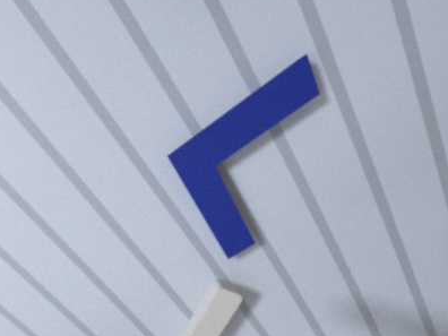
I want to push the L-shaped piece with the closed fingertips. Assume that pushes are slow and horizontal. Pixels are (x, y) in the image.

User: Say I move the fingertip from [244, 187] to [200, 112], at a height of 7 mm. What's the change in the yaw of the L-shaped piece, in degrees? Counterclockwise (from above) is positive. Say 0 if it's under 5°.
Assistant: 0
